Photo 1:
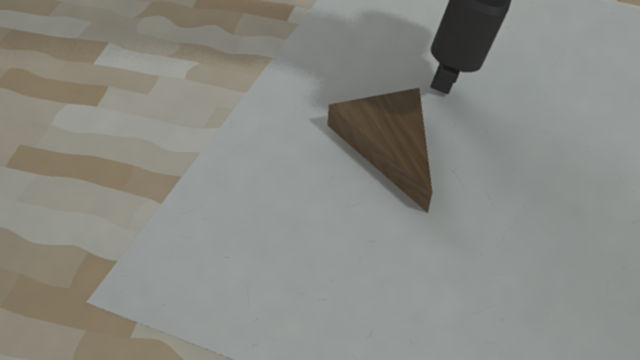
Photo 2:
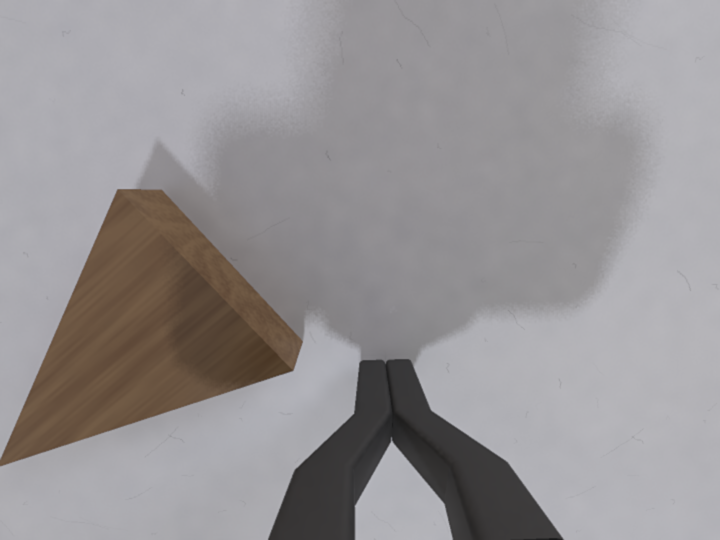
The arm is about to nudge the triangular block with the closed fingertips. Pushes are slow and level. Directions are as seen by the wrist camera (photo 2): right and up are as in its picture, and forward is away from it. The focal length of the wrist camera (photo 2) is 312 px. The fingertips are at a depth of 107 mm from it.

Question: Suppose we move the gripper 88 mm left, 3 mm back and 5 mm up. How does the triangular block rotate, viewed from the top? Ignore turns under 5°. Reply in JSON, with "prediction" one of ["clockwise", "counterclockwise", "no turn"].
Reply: {"prediction": "clockwise"}

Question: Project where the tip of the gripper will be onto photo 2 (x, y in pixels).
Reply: (121, 364)

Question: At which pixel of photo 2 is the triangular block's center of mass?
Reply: (154, 338)
